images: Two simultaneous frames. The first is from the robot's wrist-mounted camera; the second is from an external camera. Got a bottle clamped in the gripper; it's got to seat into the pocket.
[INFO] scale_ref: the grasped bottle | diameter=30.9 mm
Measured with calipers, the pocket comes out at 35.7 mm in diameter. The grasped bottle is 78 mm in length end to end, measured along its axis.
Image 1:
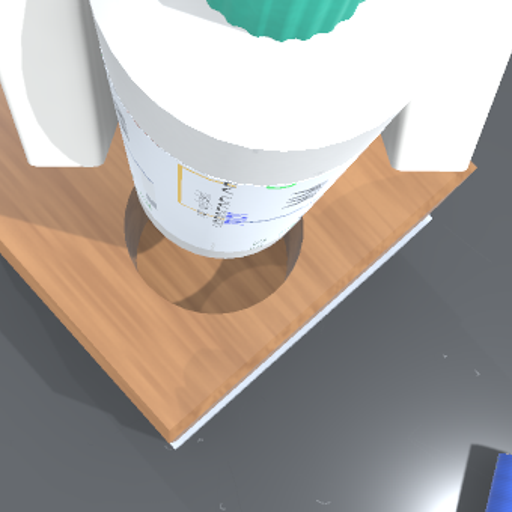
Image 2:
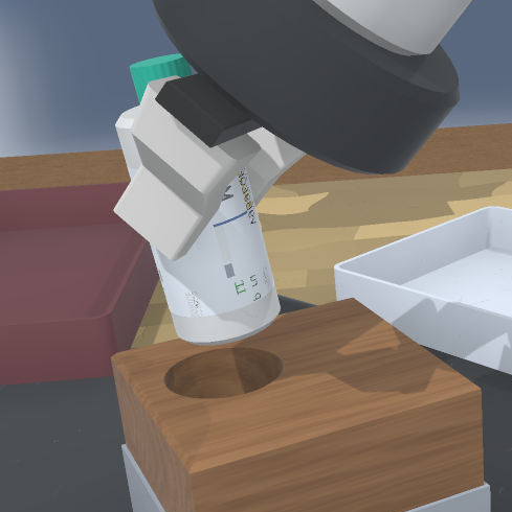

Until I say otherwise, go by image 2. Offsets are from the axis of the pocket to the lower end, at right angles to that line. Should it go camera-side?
No.
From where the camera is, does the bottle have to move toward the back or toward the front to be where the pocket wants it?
back
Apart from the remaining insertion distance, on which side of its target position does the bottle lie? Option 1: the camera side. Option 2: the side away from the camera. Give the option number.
1
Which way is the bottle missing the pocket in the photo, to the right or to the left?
It's missing it to the right.
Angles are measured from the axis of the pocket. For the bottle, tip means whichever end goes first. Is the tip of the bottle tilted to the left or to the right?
The tip is tilted to the right.
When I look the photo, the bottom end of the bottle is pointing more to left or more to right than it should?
right
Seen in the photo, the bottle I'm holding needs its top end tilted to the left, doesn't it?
No
